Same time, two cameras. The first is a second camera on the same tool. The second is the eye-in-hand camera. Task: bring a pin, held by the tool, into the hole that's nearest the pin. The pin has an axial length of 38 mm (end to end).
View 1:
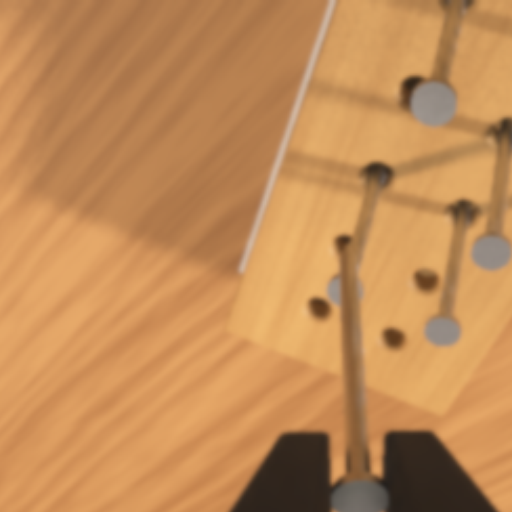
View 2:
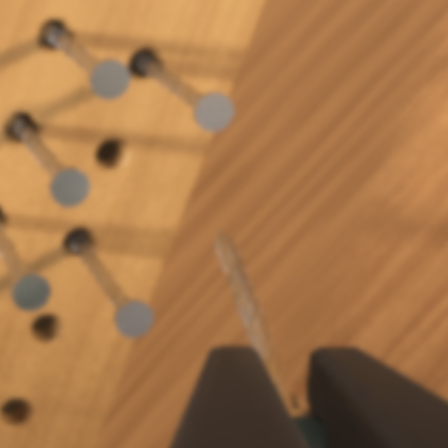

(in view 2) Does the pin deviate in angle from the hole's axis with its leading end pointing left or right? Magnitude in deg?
Right, 11°
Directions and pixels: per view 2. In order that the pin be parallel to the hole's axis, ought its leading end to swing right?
No
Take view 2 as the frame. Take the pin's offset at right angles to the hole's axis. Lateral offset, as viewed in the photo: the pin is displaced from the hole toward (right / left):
Right
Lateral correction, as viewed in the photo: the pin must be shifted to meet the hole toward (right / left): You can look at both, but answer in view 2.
Left
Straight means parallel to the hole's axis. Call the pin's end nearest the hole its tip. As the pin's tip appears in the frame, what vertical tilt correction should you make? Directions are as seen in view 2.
Tip tilted down
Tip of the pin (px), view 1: x=347, y=245
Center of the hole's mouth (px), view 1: x=414, y=93
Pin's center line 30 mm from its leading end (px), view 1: x=356, y=430
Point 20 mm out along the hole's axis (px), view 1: x=391, y=181
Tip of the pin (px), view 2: x=220, y=231
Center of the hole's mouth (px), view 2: x=111, y=155
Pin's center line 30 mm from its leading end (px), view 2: x=277, y=382
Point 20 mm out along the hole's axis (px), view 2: x=159, y=202
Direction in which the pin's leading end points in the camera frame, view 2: [0.00, -0.33, 0.94]
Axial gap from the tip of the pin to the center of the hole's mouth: 32 mm
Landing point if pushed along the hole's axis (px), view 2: x=133, y=150
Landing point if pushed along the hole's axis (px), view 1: x=390, y=95
